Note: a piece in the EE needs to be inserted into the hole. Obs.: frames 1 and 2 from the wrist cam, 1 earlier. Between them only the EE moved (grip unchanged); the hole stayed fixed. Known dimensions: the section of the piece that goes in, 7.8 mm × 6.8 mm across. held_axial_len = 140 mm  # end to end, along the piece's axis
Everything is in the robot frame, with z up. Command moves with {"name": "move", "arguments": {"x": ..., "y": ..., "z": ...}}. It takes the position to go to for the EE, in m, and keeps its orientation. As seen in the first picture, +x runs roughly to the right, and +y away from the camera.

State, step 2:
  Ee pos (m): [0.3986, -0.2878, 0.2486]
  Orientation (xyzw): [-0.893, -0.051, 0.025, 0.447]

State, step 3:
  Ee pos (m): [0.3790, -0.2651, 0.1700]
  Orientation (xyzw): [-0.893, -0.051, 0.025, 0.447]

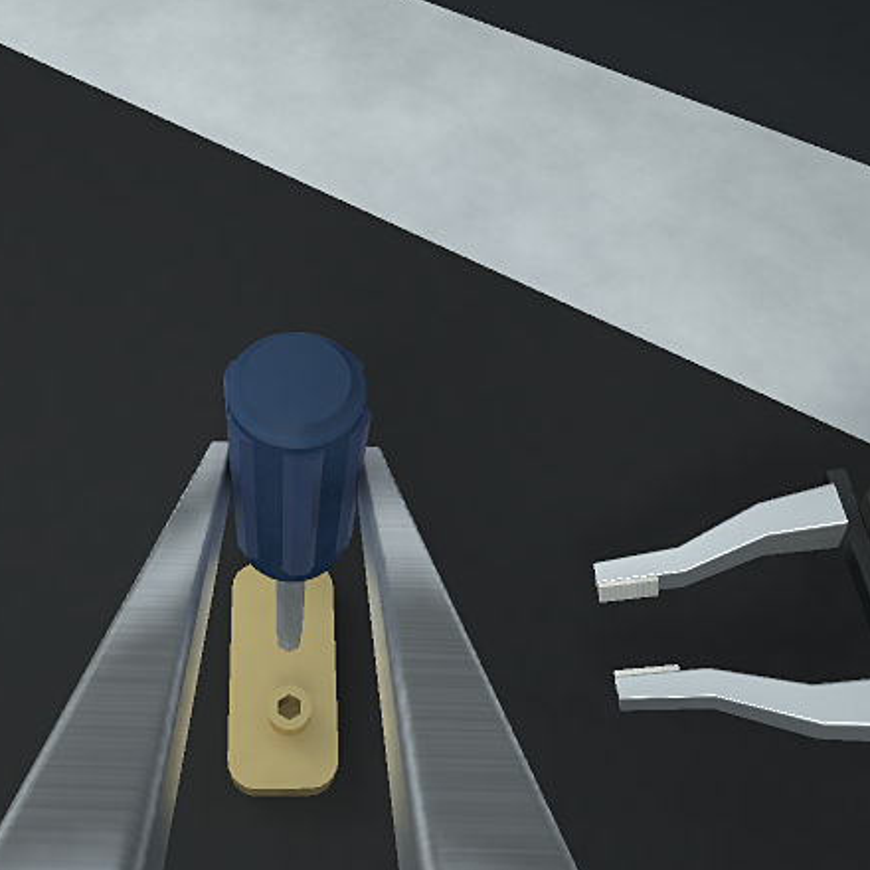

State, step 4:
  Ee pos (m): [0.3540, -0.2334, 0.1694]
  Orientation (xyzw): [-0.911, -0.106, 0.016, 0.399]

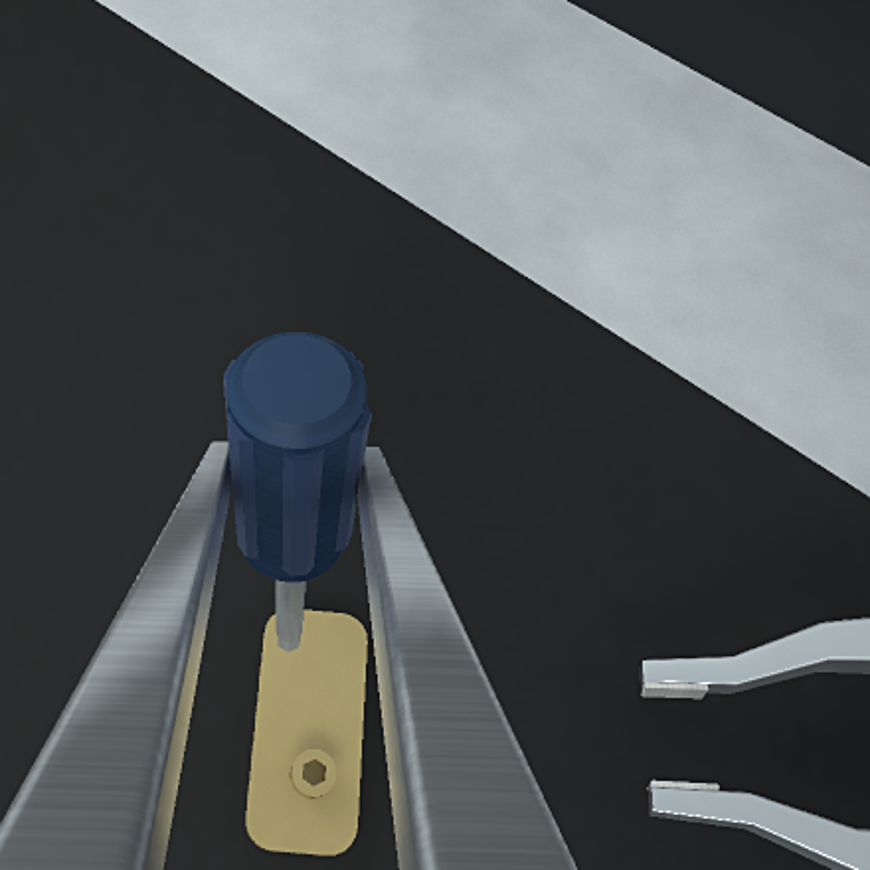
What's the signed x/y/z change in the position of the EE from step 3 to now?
[-0.0250, 0.0317, -0.0006]
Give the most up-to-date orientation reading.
[-0.911, -0.106, 0.016, 0.399]
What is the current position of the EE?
[0.3540, -0.2334, 0.1694]
